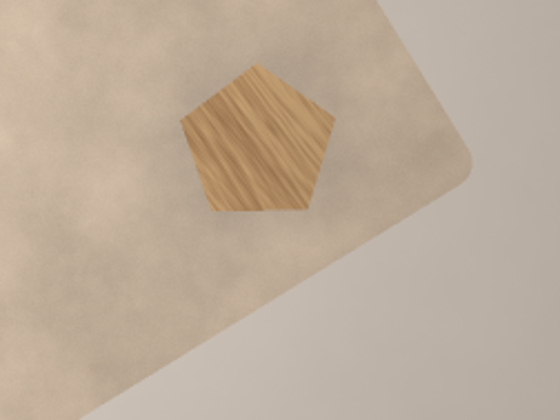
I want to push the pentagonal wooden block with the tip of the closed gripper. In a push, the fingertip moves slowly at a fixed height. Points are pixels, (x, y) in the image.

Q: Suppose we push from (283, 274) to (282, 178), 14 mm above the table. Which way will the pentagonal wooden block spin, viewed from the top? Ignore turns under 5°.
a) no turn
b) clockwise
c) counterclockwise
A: c
